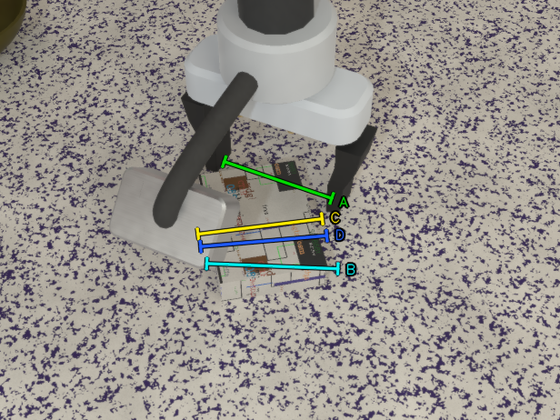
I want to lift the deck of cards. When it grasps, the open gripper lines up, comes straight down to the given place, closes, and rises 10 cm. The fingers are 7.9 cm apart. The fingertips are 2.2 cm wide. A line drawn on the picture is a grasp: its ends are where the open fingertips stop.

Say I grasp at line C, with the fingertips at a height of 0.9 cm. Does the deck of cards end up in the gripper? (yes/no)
yes
